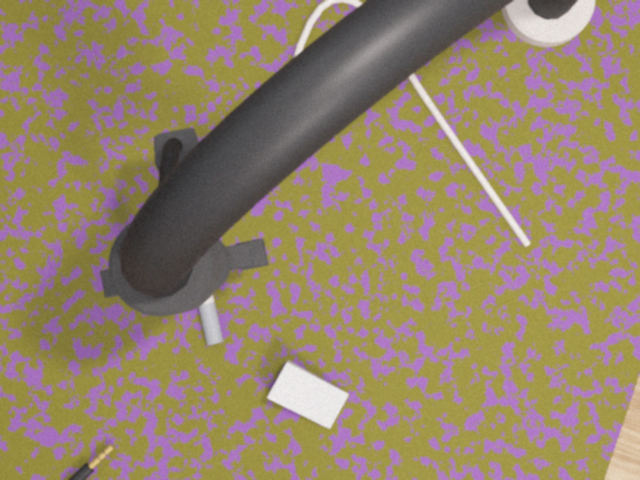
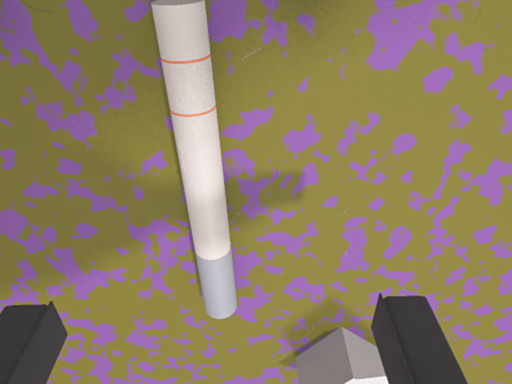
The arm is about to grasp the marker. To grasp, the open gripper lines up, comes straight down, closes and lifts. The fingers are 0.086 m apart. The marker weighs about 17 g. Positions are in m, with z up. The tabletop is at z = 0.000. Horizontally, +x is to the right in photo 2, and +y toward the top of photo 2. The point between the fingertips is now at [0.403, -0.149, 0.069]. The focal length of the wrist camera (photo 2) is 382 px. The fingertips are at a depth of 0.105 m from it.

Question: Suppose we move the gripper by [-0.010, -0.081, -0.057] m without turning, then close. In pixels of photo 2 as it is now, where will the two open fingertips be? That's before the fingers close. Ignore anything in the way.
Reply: [130, 326] and [297, 322]

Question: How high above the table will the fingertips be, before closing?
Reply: 0.012 m

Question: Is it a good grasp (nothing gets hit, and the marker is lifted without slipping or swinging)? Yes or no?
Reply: No
